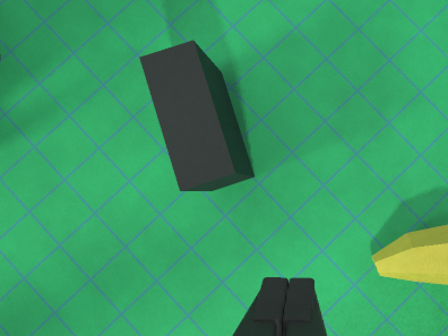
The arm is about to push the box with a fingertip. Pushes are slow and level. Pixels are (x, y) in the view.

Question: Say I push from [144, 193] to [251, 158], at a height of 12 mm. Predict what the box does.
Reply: It slides, and turns counterclockwise by about 45° (seen from above).
